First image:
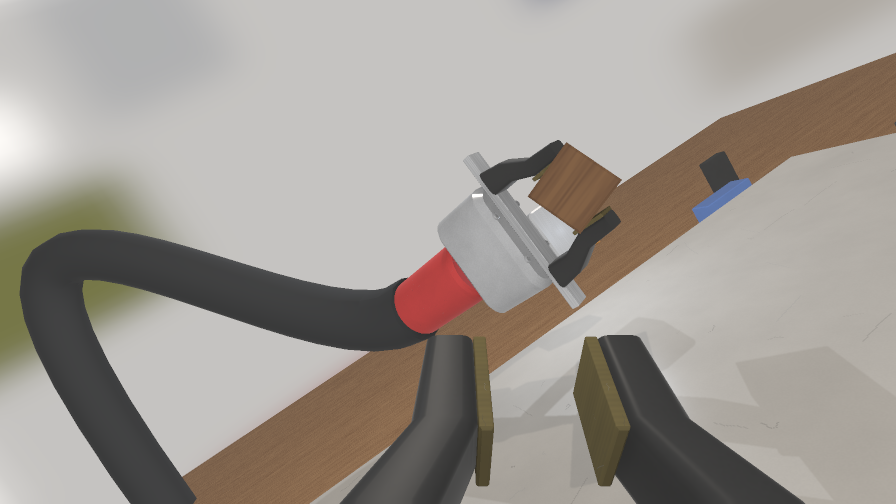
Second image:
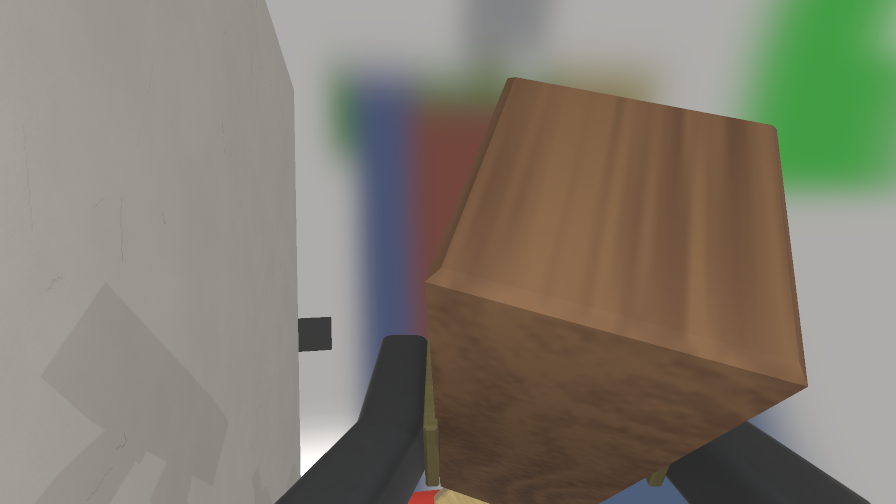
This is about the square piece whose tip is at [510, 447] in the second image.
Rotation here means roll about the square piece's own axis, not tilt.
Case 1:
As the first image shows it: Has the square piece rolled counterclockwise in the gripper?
yes

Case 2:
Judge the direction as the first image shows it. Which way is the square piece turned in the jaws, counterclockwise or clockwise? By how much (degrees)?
counterclockwise, 17.7°

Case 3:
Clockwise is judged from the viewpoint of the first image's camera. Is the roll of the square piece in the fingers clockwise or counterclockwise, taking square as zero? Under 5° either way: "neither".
counterclockwise
